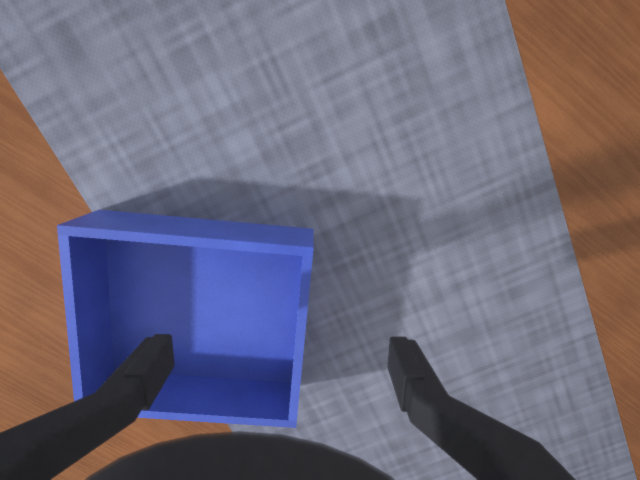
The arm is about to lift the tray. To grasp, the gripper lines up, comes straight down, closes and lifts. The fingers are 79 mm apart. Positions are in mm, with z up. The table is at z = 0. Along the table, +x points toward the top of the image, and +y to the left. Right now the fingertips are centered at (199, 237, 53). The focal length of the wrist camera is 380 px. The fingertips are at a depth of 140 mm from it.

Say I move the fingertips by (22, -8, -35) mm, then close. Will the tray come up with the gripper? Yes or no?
Yes

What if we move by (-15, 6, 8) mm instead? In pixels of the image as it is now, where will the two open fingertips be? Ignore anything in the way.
(153, 400) and (373, 401)

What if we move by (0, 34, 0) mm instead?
(80, 351) and (296, 353)

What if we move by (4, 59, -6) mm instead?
(20, 332) and (230, 334)

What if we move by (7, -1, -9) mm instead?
(181, 320) and (386, 322)
